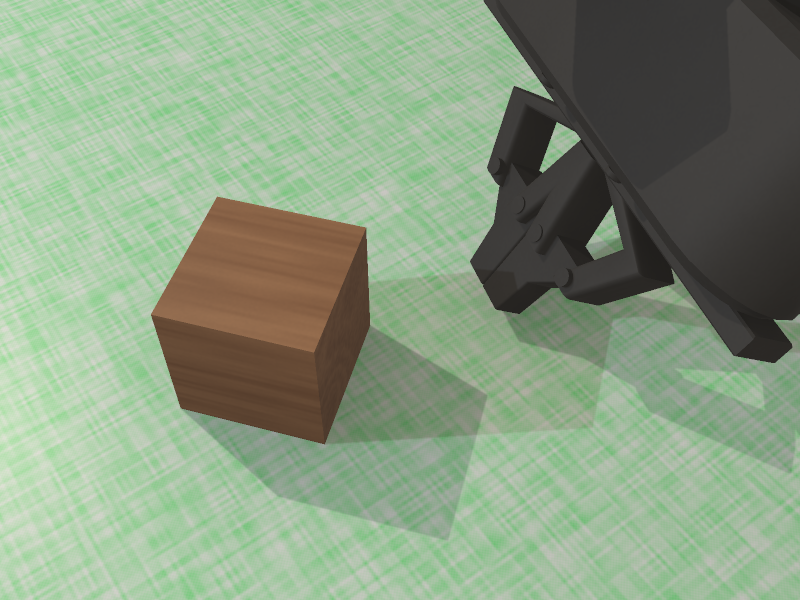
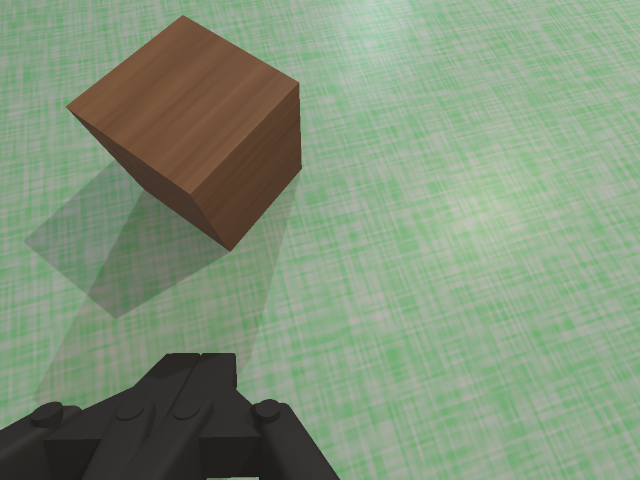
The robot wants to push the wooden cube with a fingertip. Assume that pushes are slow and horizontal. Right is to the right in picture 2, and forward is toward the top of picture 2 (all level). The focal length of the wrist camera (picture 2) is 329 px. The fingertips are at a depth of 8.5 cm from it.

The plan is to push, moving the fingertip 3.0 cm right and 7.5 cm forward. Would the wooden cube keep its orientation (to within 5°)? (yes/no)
no

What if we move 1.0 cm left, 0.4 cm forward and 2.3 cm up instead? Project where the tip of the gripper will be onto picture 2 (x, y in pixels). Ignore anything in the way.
[119, 347]

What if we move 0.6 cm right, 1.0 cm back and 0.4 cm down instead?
[225, 410]
